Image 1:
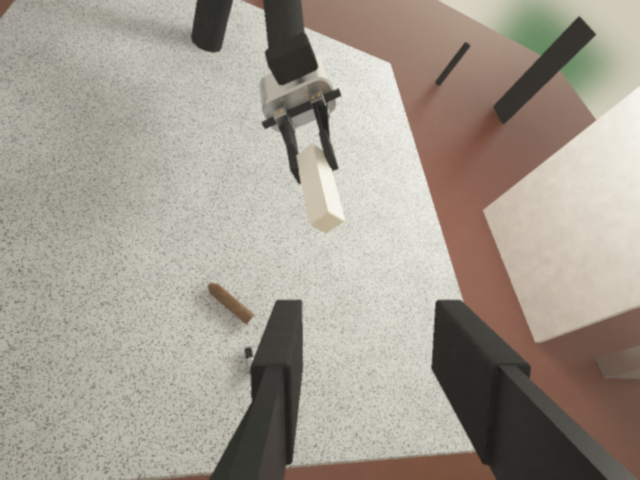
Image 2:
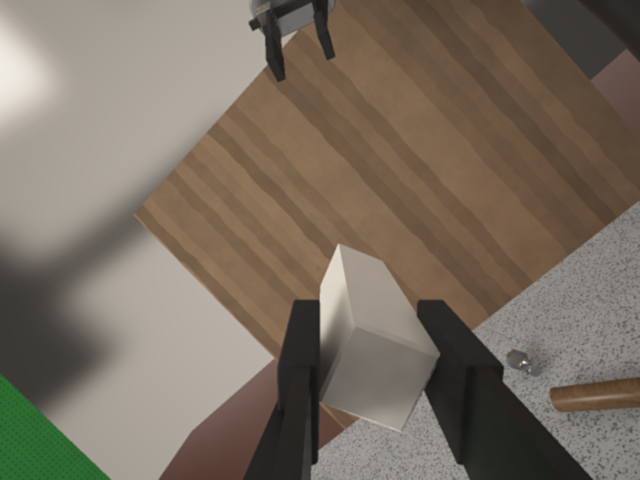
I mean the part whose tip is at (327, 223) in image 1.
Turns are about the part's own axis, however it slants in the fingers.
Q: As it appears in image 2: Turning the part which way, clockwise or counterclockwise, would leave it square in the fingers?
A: counterclockwise
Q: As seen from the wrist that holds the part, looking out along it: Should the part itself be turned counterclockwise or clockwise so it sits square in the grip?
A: counterclockwise
